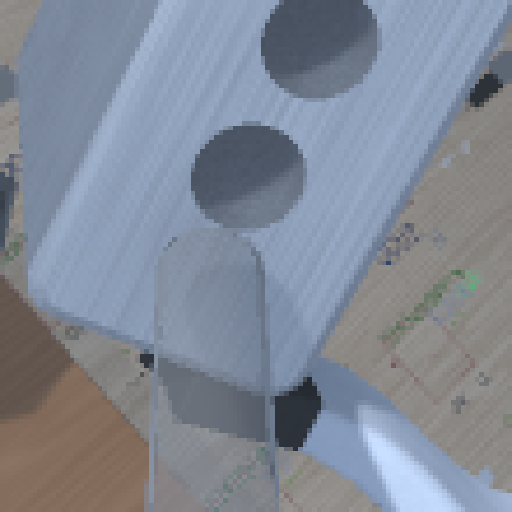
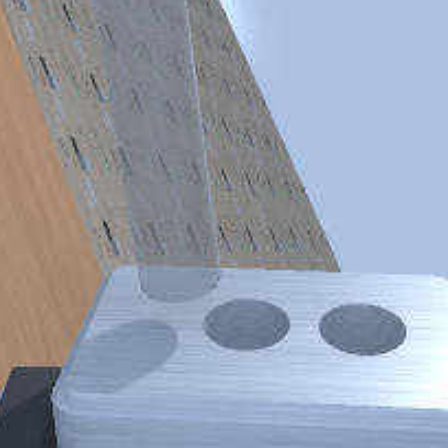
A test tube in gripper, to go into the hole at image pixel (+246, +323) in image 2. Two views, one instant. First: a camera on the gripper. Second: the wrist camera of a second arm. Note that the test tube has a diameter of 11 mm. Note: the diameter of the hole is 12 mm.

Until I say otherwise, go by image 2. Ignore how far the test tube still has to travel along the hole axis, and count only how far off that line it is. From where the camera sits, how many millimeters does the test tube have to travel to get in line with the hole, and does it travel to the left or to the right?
8.7 mm, to the right
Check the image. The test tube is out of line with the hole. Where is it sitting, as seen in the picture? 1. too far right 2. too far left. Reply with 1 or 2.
2
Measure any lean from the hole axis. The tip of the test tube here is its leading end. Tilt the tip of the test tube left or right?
Left
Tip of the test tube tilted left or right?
Right
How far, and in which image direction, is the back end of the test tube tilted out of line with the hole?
5° to the left
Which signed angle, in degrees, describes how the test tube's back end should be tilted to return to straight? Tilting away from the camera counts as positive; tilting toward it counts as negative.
-5°
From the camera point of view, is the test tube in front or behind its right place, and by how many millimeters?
Behind, 1.9 mm
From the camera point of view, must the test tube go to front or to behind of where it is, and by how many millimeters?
To front, 1.9 mm
